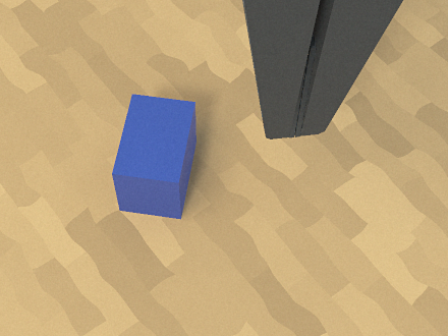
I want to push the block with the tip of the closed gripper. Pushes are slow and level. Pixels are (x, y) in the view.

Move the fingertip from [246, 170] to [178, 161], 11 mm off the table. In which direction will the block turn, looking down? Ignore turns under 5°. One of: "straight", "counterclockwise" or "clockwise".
straight
